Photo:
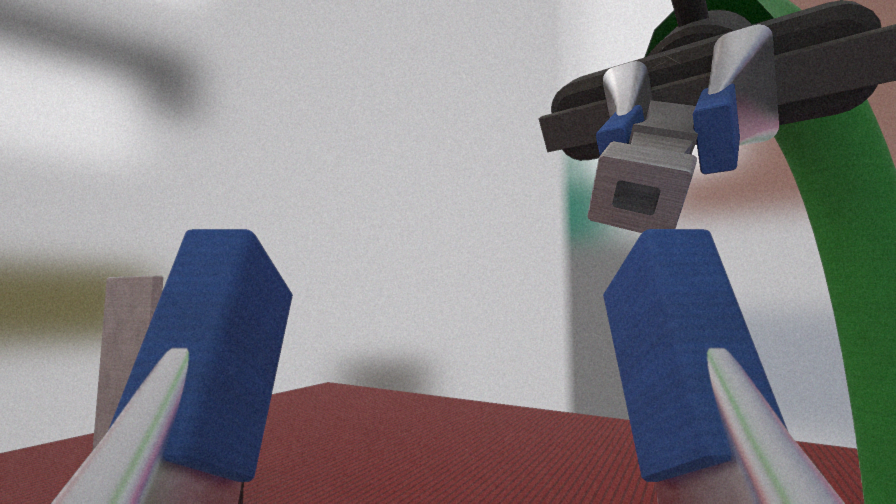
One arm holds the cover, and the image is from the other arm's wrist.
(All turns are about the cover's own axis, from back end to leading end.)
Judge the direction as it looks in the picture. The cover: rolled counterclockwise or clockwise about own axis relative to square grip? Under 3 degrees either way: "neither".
Clockwise

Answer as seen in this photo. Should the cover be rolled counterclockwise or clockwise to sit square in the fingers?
Counterclockwise

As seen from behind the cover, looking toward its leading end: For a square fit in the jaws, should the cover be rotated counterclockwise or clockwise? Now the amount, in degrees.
22 degrees clockwise
